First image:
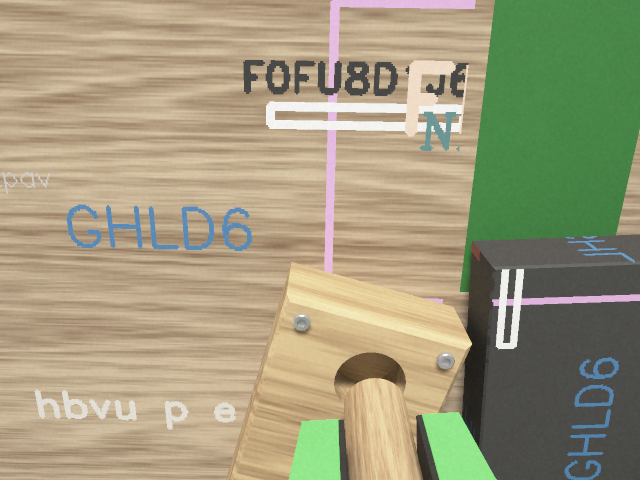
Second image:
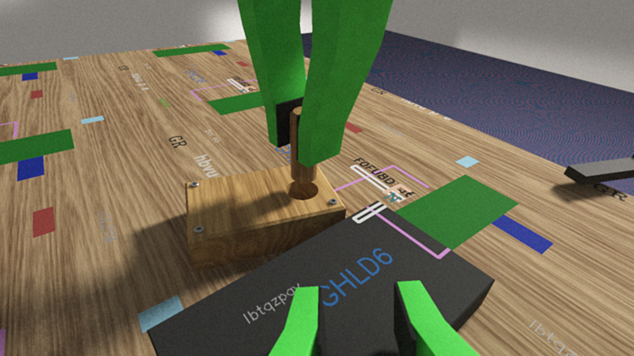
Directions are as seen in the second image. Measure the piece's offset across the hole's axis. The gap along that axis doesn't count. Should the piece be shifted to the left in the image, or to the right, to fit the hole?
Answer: It should be shifted to the left.
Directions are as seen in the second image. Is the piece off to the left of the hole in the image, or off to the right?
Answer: It's off to the right.
